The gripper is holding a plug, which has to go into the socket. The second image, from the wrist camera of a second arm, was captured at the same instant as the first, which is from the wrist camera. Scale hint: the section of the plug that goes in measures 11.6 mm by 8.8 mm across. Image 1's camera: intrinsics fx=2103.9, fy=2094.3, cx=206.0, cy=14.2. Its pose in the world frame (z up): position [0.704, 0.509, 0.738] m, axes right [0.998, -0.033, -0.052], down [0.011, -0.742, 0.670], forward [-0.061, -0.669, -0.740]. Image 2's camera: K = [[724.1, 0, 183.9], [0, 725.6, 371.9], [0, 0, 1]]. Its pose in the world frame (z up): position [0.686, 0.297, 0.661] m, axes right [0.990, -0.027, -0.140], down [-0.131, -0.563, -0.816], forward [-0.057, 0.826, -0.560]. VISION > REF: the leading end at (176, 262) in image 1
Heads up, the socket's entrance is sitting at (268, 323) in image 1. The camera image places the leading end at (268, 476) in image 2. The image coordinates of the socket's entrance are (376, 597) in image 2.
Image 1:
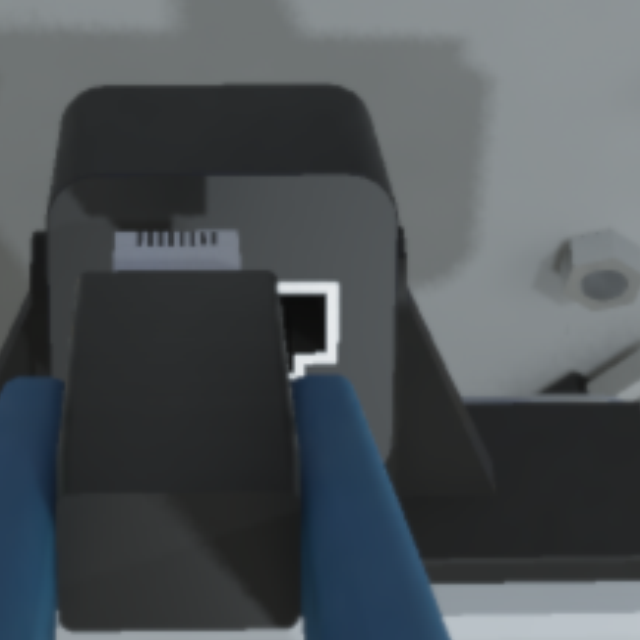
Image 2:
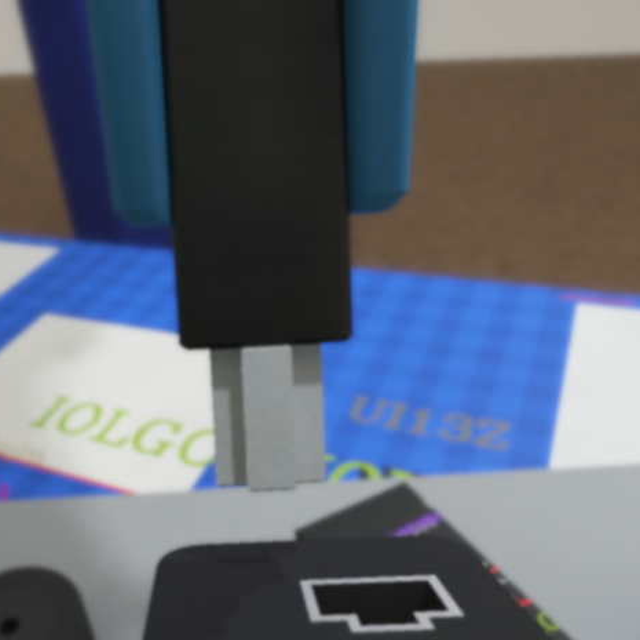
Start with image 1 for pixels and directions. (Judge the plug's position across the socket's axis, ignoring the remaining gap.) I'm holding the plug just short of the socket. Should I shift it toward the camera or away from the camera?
I should shift it away from the camera.
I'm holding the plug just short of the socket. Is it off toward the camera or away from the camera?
It's off toward the camera.
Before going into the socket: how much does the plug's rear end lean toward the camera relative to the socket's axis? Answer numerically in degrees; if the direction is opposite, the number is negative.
0
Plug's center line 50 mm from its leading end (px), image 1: (178, 523)
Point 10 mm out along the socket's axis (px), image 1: (273, 365)
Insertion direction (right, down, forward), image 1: [-0.02, -0.27, 0.96]
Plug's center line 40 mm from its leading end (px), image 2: (251, 100)
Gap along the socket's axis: 10 mm
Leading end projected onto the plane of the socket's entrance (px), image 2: (272, 558)
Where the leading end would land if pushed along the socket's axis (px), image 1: (176, 226)
